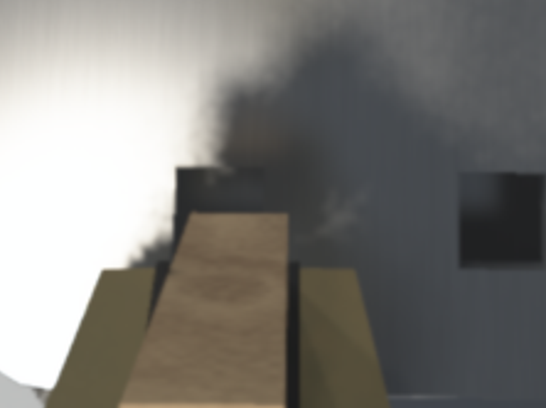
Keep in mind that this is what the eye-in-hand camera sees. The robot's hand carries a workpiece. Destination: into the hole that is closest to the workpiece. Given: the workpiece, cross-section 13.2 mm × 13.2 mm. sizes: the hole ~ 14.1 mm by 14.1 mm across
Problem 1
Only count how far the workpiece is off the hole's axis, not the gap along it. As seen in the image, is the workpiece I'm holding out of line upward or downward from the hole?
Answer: downward
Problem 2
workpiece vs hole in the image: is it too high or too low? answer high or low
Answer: low
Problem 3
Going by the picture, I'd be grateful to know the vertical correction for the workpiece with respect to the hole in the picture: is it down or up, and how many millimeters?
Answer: Up, 1.4 mm
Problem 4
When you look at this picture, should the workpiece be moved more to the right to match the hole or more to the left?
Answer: left
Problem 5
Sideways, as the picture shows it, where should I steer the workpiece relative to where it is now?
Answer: Further left
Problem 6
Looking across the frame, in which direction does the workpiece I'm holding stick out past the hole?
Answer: To the right.
